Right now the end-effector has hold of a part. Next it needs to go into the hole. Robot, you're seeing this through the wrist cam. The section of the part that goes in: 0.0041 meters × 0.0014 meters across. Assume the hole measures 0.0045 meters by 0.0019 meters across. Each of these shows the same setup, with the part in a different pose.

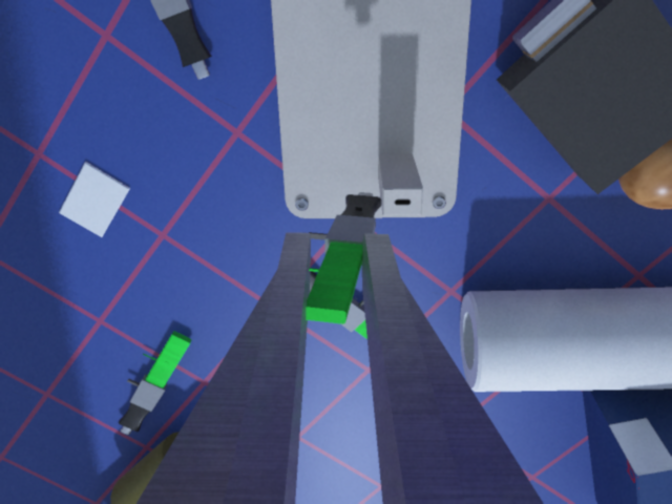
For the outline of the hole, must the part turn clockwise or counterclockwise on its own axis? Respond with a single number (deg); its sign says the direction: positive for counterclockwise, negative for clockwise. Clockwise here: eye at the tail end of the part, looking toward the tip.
3

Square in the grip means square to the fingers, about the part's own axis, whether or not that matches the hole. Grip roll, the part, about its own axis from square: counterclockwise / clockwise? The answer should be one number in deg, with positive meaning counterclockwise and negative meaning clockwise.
0

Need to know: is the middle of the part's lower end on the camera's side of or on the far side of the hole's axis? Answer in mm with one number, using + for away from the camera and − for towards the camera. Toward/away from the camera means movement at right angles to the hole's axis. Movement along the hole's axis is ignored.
-4.9

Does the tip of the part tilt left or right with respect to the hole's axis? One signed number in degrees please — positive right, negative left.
8

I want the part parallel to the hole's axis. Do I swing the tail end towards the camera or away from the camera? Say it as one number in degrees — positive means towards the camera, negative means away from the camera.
-2

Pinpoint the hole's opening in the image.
(402, 202)

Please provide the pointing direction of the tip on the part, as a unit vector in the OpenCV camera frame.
[0.17, -0.44, 0.88]

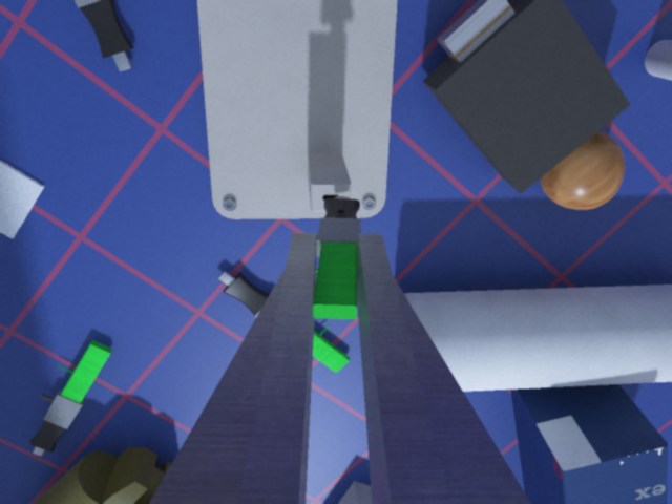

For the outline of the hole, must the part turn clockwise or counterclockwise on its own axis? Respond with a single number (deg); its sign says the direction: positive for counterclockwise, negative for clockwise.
0

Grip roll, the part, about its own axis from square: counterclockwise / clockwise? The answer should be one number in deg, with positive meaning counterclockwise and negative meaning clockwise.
0

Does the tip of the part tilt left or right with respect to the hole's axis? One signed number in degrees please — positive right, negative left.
6

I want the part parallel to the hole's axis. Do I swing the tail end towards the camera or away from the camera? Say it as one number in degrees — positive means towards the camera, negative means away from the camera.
-1

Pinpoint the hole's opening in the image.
(330, 197)

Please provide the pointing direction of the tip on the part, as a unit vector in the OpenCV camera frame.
[0.03, -0.41, 0.91]
